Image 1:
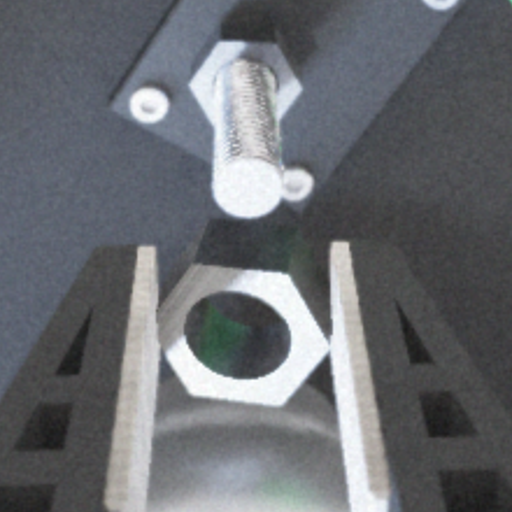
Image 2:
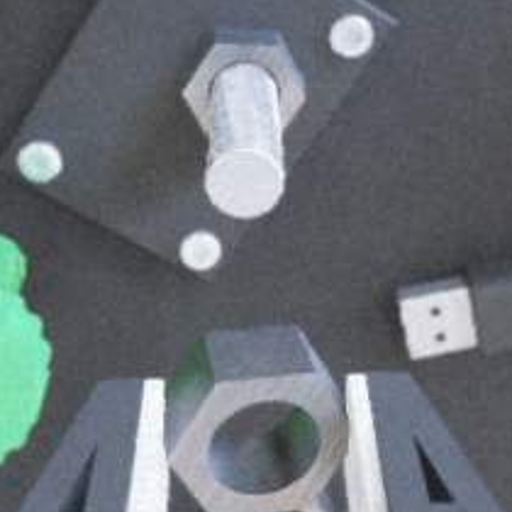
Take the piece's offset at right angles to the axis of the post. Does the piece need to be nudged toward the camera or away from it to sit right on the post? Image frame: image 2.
Toward it
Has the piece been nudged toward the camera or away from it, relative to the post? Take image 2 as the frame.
Away from it
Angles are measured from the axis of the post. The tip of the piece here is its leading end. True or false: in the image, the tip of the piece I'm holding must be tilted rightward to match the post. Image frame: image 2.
True
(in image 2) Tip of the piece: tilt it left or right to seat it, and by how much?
Right by 11°
